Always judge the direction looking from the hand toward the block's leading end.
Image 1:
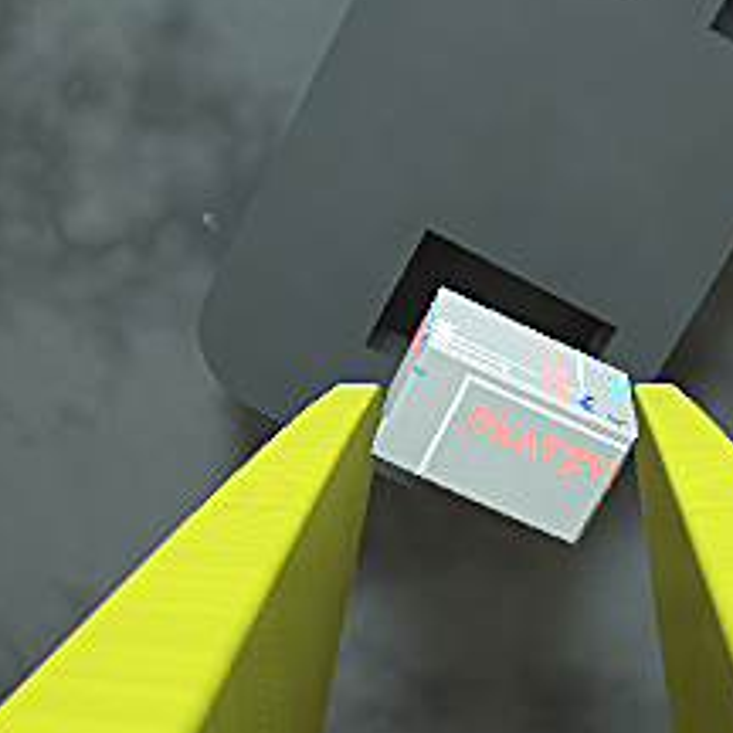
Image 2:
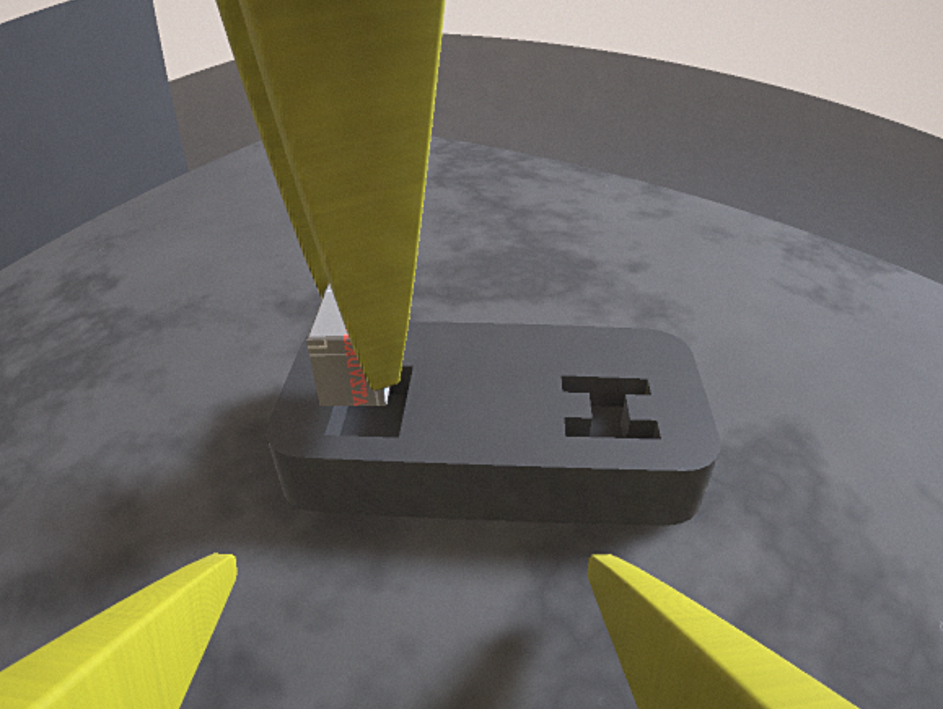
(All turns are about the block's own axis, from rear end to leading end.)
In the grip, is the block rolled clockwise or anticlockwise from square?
Clockwise

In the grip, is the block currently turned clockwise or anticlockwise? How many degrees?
Clockwise, 26.6 deg
